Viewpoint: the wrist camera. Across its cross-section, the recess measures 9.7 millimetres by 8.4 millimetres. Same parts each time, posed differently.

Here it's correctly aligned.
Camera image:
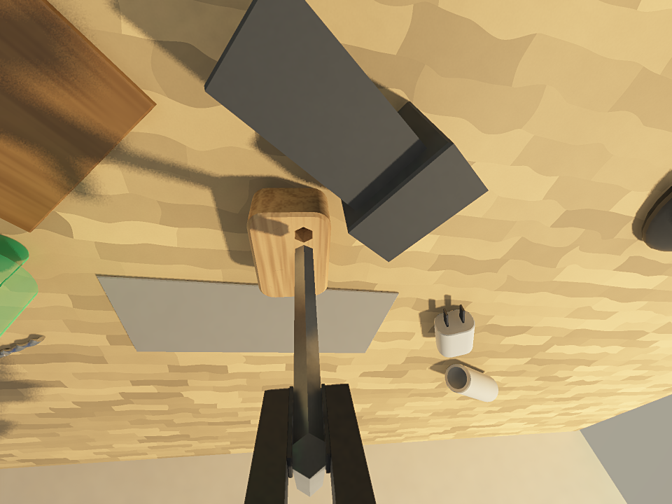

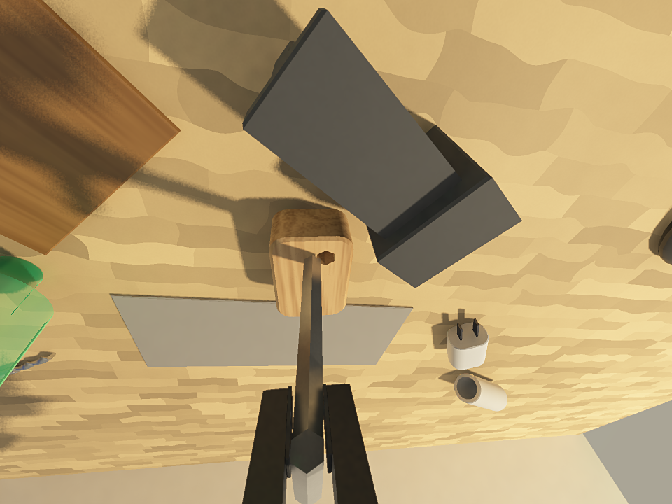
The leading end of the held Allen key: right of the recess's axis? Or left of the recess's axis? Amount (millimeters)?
left, 6.3 mm

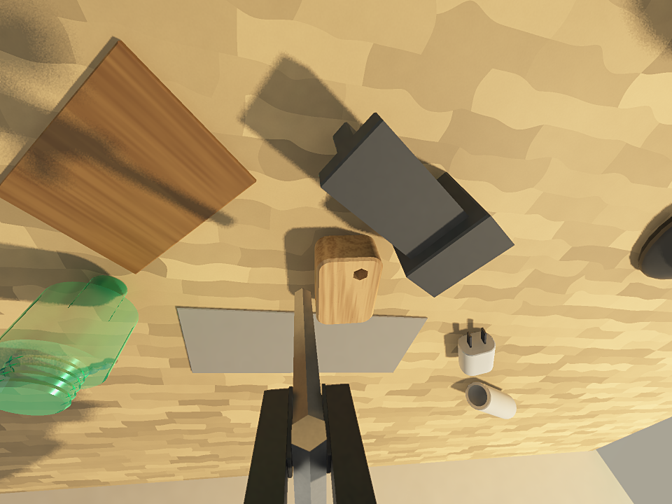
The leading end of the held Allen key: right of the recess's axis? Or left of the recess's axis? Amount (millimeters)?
left, 32.2 mm

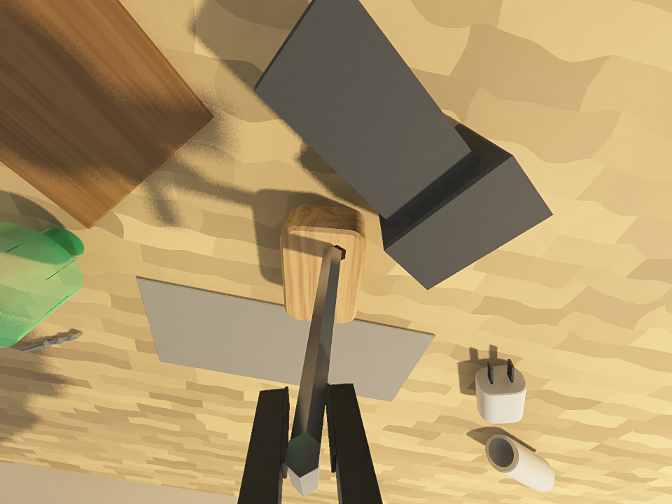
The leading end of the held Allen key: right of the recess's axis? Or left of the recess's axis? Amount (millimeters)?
left, 1.6 mm
